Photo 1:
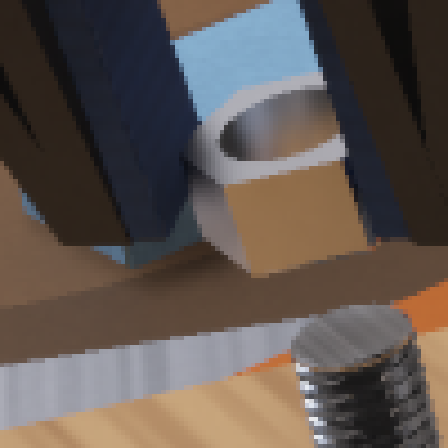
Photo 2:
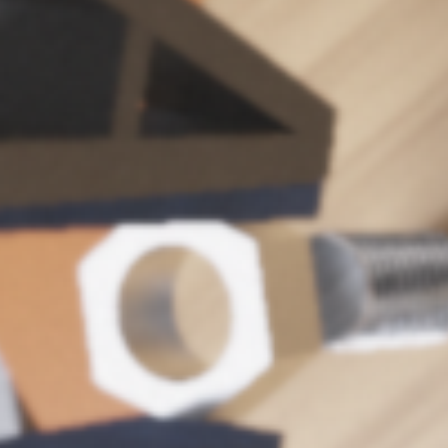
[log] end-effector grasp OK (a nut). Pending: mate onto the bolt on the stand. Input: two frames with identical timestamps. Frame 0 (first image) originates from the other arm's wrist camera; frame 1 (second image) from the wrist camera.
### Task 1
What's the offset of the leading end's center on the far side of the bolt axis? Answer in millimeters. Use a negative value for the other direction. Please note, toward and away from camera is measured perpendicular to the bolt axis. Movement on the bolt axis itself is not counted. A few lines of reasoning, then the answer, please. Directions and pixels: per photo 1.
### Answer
Photo 1: leading end at (319, 217), bolt at (351, 333)
Photo 2: leading end at (233, 303), bolt at (318, 290)
Let g be the gap along the axis, d the offset away from photo 1's camera, and s the offset to the right in photo 1
s ≈ -0.1 mm
In photo 1 it looks 5.6 mm out along the axis: 0.88 g + 0.48 d = 5.6
In photo 2 it looks 4.1 mm out along the axis: 0.53 g + 0.82 d + 0.21 s = 4.1
Solving: g = 5.6 mm, d = 1.4 mm
Answer: 1.4

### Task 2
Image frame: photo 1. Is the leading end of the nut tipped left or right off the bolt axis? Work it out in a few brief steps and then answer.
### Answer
Leading end at (319, 217)
10 mm back along its center line: (259, 31)
If it were straight, that would be at (273, 28)
The difference has a component of 14.5 px left
At about 22.05 px/mm, that's 14.5 / 22.05 = 0.7 mm
Its back end leans asin(0.7 / 10) = 4° that way, so its leading end points right
Answer: right

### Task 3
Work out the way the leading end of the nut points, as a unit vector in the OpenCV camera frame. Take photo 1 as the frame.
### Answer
[0.21, 0.88, 0.43]

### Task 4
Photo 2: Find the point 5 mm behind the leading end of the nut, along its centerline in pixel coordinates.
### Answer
(175, 313)

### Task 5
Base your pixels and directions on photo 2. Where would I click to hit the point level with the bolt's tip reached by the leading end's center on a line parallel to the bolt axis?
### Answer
(297, 300)

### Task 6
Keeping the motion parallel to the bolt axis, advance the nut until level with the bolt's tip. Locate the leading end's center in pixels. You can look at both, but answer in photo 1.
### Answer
(345, 321)

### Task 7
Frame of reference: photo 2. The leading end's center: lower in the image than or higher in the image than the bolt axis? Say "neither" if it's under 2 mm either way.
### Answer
neither

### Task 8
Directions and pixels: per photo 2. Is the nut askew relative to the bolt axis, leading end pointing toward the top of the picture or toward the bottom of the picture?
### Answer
up
